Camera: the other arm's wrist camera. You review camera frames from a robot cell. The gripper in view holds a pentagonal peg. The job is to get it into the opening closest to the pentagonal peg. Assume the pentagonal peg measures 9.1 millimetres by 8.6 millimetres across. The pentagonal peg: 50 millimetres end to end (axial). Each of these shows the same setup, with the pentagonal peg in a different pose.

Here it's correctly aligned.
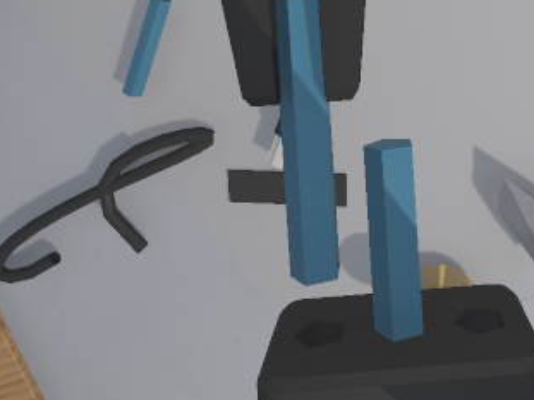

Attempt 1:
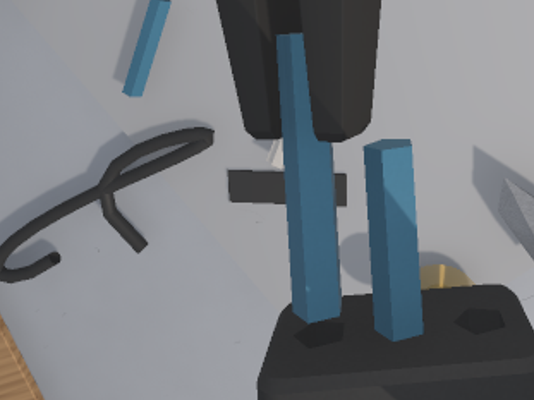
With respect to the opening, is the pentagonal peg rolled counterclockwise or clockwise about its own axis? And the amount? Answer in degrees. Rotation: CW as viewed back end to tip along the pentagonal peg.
0°
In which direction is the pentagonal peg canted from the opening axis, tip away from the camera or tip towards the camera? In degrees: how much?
0°
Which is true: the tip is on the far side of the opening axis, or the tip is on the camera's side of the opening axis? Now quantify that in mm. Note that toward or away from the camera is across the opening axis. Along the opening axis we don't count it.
Far side, 0.1 mm
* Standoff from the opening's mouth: 4.2 mm

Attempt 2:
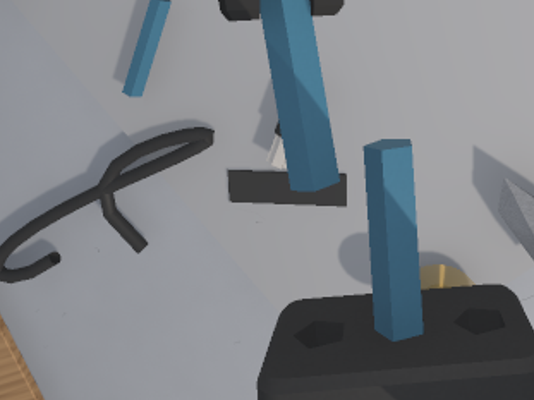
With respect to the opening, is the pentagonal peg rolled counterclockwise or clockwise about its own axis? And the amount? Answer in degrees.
Counterclockwise, 20°
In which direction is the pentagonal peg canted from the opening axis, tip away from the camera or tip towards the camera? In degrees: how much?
0°
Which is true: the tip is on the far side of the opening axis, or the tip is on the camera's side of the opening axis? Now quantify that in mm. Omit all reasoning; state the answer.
Far side, 4.3 mm
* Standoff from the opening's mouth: 25.7 mm

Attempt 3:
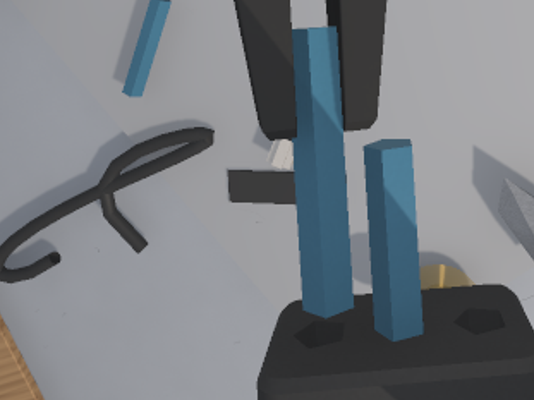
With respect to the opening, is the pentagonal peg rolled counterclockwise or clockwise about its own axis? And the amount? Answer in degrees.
Counterclockwise, 15°
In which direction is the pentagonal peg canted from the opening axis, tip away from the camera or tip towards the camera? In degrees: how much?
0°
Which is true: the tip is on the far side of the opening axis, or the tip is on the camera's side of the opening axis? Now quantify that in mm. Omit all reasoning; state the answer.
Camera's side, 0.4 mm
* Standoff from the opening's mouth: 5.1 mm

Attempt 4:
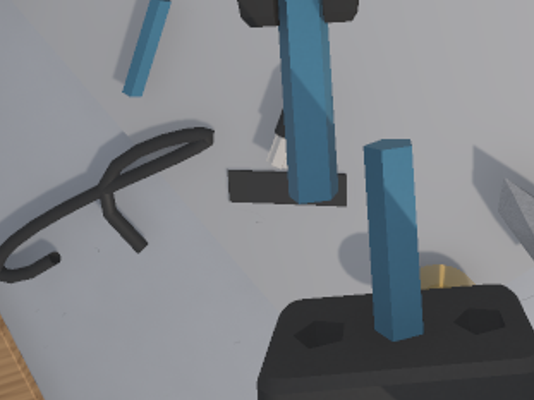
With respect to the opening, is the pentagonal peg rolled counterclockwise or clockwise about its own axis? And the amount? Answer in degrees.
Clockwise, 9°
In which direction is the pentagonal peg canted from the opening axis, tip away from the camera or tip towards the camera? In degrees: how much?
0°
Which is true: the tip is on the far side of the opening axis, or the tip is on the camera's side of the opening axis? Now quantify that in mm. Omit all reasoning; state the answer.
Far side, 2.0 mm
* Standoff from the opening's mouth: 24.2 mm
